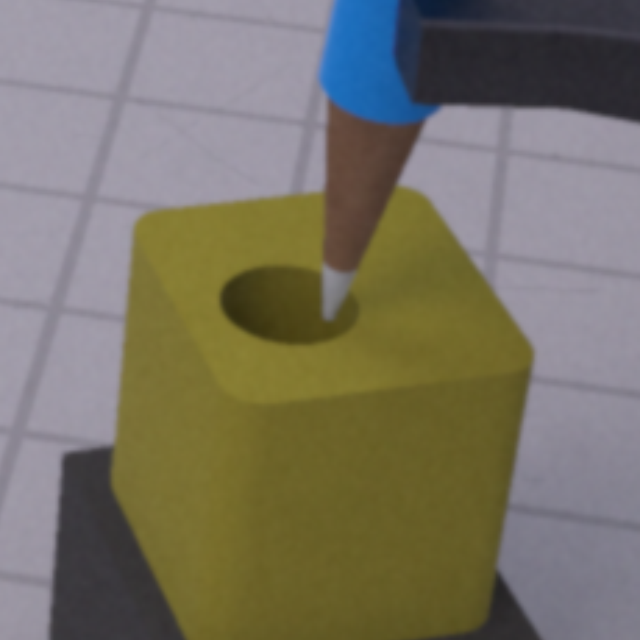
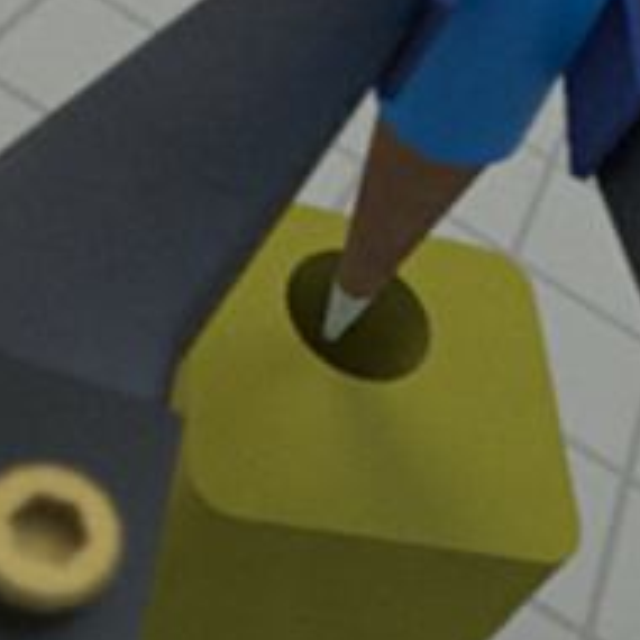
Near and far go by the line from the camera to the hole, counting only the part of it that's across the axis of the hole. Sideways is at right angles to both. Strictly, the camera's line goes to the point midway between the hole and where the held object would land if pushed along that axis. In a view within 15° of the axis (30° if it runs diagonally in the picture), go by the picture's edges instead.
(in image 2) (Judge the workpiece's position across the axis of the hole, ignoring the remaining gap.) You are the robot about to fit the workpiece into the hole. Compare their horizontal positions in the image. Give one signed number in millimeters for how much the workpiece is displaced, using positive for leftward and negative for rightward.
+1.2 mm
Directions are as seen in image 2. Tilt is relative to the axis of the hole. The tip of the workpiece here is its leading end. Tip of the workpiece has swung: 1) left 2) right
2
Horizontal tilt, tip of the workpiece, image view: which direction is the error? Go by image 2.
Right
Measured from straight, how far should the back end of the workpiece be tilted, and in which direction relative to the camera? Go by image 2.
5°, away from the camera
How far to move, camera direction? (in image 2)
4.8 mm away from the camera.
